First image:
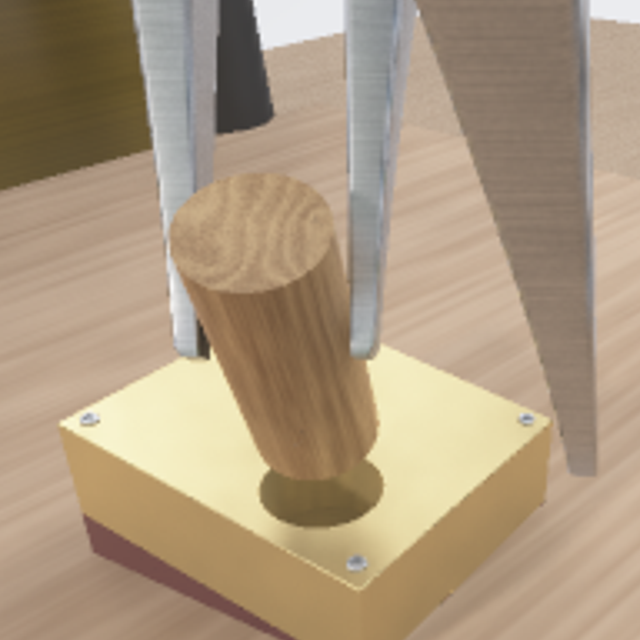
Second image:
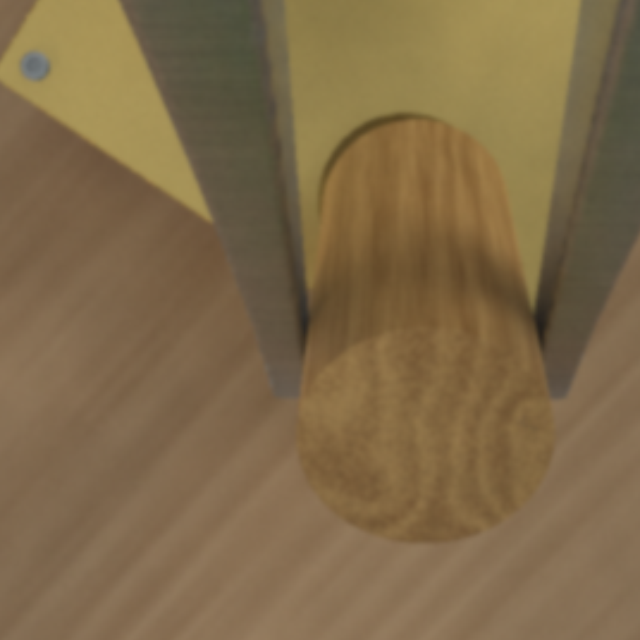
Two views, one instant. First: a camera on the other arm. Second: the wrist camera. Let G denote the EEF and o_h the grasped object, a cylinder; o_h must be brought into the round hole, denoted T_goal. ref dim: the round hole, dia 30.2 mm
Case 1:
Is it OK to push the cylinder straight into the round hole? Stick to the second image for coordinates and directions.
Not yet. Tilt the cylinder's rear end 4° right and 21° toward the top of the picture, pivoting on its tip. Then slide it straight in.
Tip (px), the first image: [317, 427]
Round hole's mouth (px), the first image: [322, 487]
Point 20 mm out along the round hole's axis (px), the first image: [317, 422]
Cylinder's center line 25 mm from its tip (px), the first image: [296, 365]
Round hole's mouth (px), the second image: [405, 202]
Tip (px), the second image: [415, 208]
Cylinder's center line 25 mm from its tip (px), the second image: [418, 279]
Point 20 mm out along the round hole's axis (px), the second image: [416, 206]
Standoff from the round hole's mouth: 18.8 mm
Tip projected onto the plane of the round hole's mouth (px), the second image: [405, 204]
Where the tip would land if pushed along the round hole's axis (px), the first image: [322, 487]
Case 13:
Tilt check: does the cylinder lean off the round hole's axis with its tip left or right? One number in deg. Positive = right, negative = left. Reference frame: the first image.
8
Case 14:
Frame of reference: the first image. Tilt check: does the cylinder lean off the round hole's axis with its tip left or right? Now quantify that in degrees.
8° right
